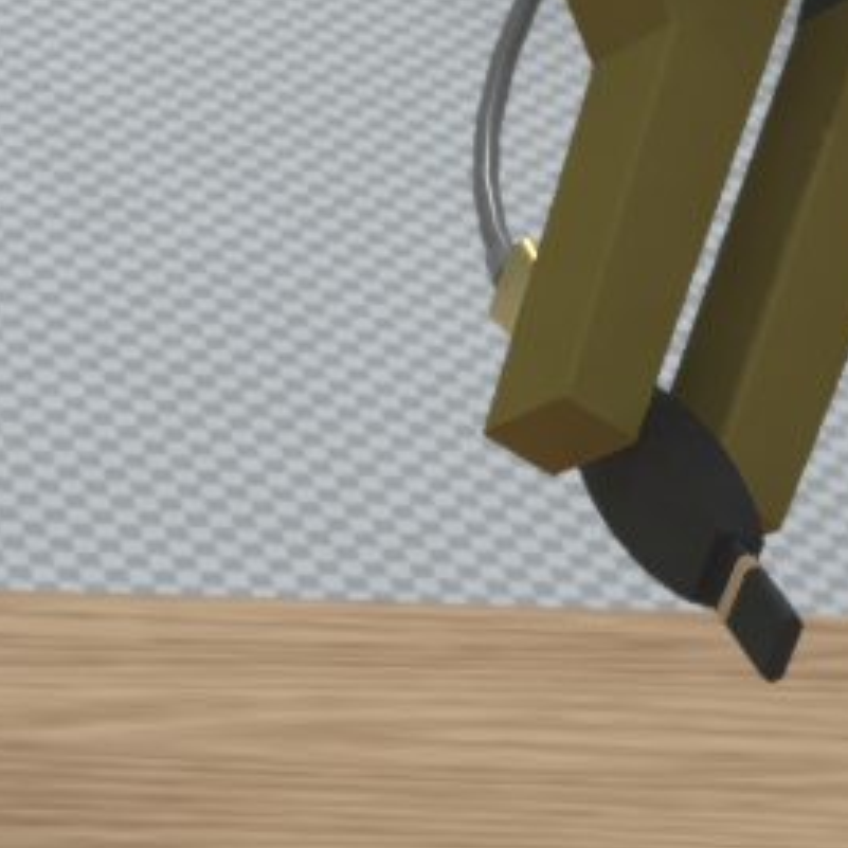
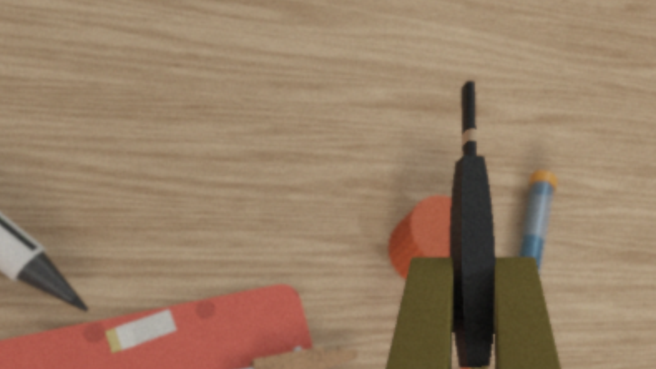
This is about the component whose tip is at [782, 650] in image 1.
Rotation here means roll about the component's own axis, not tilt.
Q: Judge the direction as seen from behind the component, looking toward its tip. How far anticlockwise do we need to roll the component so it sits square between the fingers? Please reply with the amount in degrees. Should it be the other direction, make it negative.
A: +15

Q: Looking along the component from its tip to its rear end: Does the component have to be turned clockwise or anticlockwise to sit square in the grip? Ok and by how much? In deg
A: clockwise, 15 degrees

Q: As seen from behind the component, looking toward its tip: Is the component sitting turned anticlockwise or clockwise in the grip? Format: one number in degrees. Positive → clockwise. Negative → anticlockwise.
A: +15

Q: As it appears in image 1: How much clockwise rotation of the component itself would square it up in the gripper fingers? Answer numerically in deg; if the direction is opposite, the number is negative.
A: +15
